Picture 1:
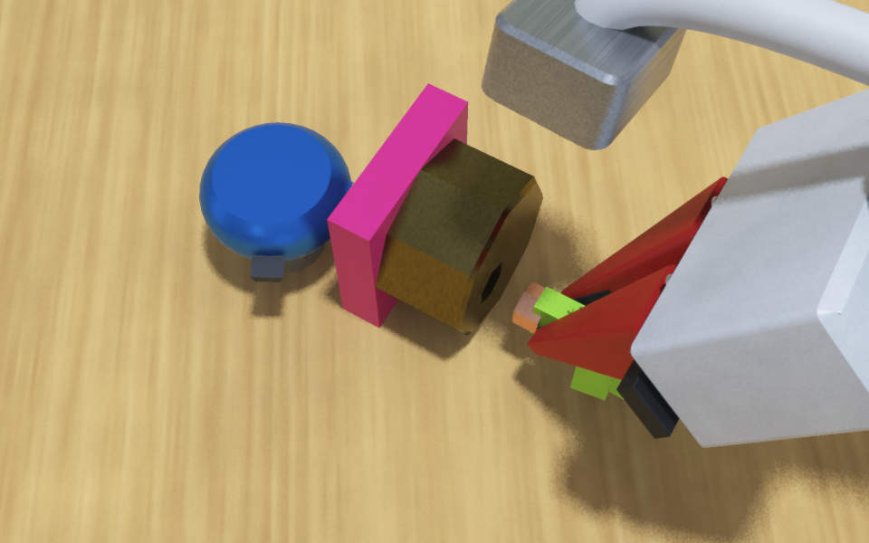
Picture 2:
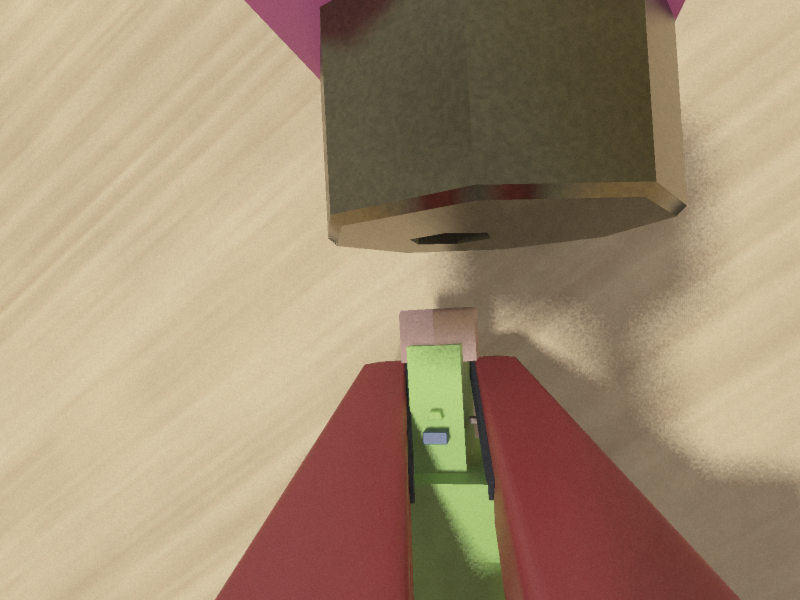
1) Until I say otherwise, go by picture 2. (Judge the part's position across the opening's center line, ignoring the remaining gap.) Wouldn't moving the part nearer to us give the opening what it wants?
No

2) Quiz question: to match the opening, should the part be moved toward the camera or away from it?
Away from it

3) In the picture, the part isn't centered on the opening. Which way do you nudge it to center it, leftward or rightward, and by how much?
Rightward, 2.8 mm
